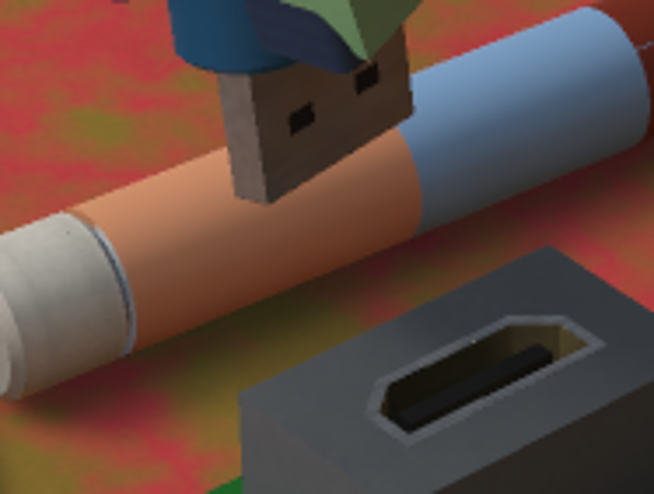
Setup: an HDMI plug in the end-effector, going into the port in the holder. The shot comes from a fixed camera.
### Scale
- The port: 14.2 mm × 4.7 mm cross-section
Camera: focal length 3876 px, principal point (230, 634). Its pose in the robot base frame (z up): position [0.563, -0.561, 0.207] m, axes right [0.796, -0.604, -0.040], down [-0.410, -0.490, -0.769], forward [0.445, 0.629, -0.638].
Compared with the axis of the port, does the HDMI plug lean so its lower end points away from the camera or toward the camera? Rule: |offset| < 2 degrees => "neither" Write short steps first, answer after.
Lower end at (315, 154)
10 mm back along its center line: (294, 5)
If it were straight, that would be at (311, 13)
The difference has a component of 10.9 px away from the camera
At about 8.55 px/mm, that's 10.9 / 8.55 = 1.3 mm
Its upper end leans asin(1.3 / 10) = 7° that way, so its lower end points toward the camera
Final answer: Toward

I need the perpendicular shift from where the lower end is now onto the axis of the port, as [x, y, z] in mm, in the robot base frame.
[-0.1, -15.5, 0.0]

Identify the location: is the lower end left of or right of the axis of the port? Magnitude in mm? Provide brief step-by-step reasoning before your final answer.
Lower end at (315, 154), port at (475, 371)
Gap along the axis ≈ 7.9 mm
Pushed straight in, it lands at (318, 261)
Its miss has a component of 155.1 px left
Scale that way ≈ 16.17 px/mm
Offset = 155.1 / 16.17 = 9.6 mm
Final answer: Left, 9.6 mm

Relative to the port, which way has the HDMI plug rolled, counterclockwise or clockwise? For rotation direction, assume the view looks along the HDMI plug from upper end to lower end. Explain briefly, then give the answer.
Across its lower end, its midline runs from (288, 147) to (342, 161)
Matched to the port, that would run from (293, 145) to (337, 164)
So it's rolled about 12° counterclockwise
Final answer: Counterclockwise

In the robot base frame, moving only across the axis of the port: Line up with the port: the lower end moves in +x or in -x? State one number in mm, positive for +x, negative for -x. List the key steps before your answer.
Move right ≈ 9.6 mm, along [0.78, -0.62, 0.00]
Move away from the camera ≈ -12.2 mm, along [0.62, 0.78, 0.00]
x: 9.6 × 0.78 + -12.2 × 0.62 = -0.1 mm
Final answer: -0.1

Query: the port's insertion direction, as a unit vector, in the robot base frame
[0.00, 0.00, -1.00]

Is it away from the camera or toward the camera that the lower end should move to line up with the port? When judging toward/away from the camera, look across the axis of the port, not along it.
Toward

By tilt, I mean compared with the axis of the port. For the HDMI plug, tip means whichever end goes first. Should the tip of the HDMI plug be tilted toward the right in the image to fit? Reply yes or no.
no

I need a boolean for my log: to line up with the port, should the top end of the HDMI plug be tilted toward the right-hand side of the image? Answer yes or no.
yes

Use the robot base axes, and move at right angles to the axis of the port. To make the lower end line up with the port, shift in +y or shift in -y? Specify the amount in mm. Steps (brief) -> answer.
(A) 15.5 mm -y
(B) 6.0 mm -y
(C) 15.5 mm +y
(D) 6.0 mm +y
Move right ≈ 9.6 mm, along [0.78, -0.62, 0.00]
Move away from the camera ≈ -12.2 mm, along [0.62, 0.78, 0.00]
y: 9.6 × -0.62 + -12.2 × 0.78 = -15.5 mm
Final answer: A

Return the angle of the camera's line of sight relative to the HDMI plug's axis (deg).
65 degrees

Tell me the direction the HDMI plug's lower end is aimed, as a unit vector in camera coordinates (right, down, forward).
[0.14, 0.84, 0.53]
